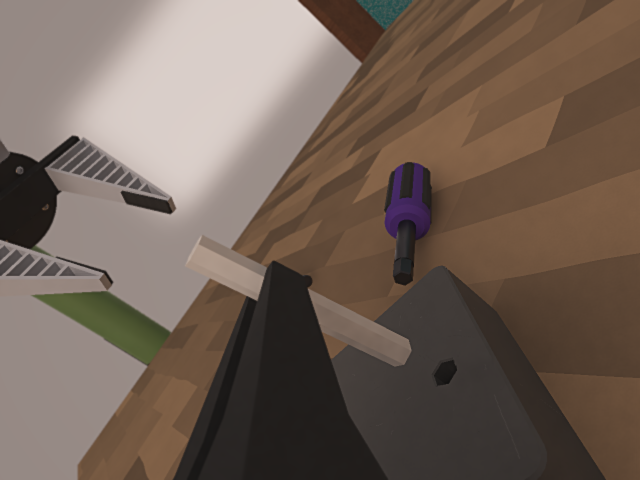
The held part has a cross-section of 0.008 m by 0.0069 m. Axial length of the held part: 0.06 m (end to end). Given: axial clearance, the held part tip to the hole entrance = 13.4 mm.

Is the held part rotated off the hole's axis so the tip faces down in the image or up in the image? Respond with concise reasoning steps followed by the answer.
Tip at (401, 353)
50 mm back along its center line: (233, 270)
If it were straight, that would be at (252, 239)
The difference has a component of 35.8 px down in the image
At about 4.32 px/mm, that's 35.8 / 4.32 = 8.3 mm
Its rear end leans asin(8.3 / 50) = 10° that way, so its tip points up in the image
=> Up

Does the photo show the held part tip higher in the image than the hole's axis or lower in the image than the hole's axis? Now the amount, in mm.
Lower, 2.9 mm

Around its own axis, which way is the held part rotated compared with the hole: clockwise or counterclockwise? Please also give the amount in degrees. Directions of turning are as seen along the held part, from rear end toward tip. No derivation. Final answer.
Clockwise, 5°

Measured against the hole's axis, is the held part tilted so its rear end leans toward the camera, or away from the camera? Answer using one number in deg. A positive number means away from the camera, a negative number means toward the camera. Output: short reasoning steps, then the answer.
If it were straight, the held part would be seen about 58° from end-on
It's seen about 57° from end-on
Its rear end leans 58 - 57 = 1° toward the camera, so its tip points away from the camera
=> -1

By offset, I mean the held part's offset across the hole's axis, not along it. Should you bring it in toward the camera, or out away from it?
In toward the camera

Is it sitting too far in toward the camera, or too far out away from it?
Too far out away from it

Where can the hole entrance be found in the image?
(444, 371)

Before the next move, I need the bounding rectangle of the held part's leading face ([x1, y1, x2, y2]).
[392, 339, 411, 366]

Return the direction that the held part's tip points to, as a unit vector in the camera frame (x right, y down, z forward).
[0.83, 0.46, 0.31]

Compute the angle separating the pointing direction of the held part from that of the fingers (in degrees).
90°

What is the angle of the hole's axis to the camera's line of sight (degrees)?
52°

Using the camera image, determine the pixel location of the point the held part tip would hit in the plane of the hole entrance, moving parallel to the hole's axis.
(436, 379)
